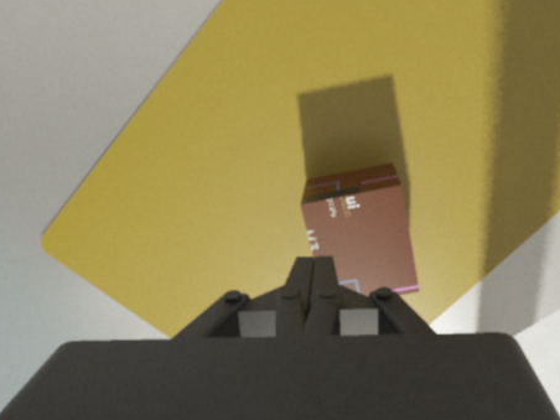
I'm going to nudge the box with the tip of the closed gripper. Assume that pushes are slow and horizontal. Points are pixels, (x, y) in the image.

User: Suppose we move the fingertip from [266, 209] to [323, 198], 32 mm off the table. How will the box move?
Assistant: It slides, and turns clockwise by about 30° (seen from above).
